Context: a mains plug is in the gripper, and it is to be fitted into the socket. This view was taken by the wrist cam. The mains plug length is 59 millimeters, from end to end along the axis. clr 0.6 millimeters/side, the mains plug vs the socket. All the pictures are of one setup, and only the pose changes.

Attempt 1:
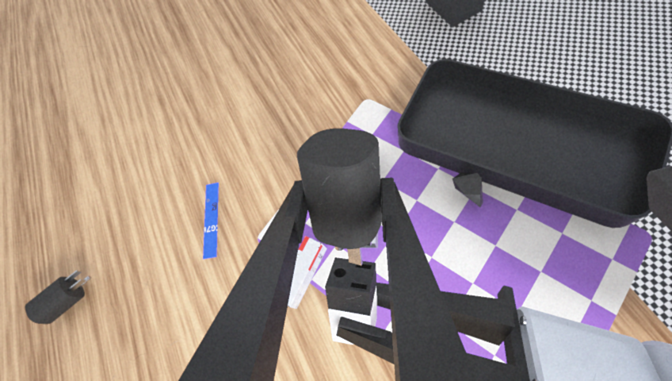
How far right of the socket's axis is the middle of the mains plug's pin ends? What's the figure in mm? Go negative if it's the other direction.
0.7
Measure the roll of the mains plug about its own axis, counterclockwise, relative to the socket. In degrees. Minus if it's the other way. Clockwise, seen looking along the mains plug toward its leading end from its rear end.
-10
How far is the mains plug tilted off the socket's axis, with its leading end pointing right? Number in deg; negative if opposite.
2
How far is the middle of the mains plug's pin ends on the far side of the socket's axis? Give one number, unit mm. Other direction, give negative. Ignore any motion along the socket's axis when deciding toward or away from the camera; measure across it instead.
2.6
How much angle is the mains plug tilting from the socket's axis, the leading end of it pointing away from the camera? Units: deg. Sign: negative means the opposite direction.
2
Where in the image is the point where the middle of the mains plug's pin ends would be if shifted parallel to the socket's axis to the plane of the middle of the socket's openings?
[352, 269]

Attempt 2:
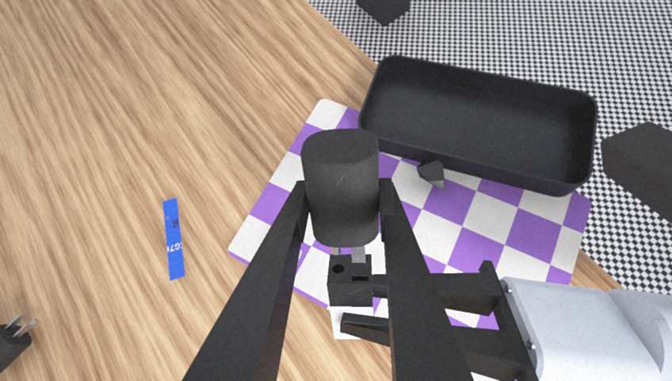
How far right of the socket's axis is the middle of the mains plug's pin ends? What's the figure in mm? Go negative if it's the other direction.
0.0
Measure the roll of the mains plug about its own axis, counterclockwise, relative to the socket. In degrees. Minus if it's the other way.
0
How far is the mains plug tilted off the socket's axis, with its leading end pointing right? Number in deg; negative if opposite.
0
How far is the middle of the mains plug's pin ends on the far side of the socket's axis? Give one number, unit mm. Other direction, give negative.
0.0
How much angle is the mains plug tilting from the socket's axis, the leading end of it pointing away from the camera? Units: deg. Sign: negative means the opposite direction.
0
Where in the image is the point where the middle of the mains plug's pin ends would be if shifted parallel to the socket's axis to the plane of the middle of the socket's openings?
[349, 268]

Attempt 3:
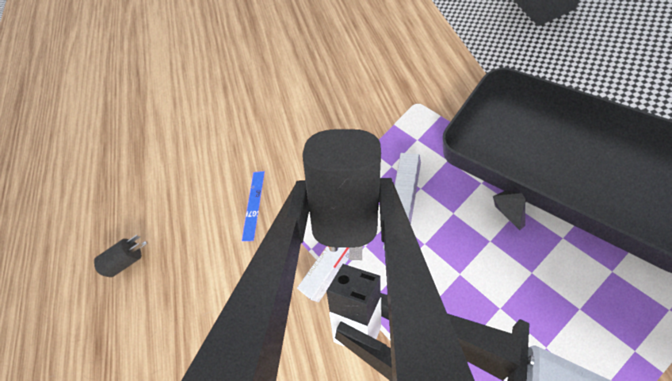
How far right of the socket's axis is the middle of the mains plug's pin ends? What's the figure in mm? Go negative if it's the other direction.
-2.7
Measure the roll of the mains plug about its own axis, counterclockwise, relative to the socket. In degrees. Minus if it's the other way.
23
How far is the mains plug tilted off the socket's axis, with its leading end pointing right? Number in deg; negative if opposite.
-2
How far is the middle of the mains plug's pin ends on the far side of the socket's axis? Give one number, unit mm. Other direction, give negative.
3.9
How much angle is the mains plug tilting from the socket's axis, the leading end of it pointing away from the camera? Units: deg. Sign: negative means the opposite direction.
4
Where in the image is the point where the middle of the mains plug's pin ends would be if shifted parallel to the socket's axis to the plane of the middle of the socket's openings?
[348, 276]

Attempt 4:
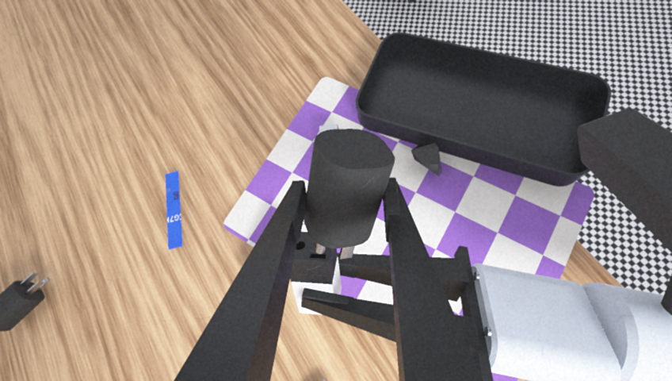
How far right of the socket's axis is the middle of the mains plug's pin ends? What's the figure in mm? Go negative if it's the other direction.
9.9
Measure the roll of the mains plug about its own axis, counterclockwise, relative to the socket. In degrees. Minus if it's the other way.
27
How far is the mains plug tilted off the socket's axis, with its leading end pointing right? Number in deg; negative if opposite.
-14
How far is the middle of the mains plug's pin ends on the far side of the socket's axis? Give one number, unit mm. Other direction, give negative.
-8.5
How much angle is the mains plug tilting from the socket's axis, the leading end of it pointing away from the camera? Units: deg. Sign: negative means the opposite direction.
3
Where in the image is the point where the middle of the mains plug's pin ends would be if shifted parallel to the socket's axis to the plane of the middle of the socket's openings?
[331, 254]

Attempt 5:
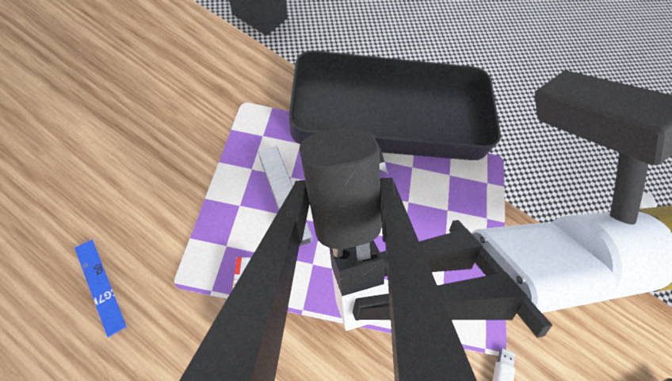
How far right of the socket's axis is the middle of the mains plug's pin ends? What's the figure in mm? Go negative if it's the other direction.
-2.6
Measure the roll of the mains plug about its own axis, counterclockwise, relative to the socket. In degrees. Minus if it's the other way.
-5
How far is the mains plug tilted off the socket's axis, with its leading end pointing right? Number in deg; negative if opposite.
1
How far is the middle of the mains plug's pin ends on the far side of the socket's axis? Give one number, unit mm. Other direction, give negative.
-0.7
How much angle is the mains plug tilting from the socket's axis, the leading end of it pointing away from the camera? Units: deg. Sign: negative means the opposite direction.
0
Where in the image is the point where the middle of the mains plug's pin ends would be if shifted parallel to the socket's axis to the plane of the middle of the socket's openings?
[350, 252]

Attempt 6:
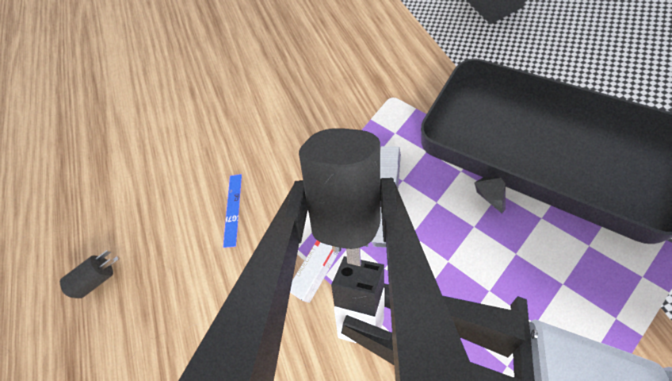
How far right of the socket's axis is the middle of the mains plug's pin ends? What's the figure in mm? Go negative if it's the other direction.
-4.0
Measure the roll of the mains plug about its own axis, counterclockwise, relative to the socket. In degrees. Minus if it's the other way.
-1
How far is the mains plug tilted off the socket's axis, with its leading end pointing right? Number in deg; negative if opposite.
0
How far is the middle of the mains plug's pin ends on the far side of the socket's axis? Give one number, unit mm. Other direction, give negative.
1.4
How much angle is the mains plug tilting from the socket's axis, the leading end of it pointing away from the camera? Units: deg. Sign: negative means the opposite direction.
0
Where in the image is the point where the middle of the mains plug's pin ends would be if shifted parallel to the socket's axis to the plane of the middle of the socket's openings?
[350, 271]
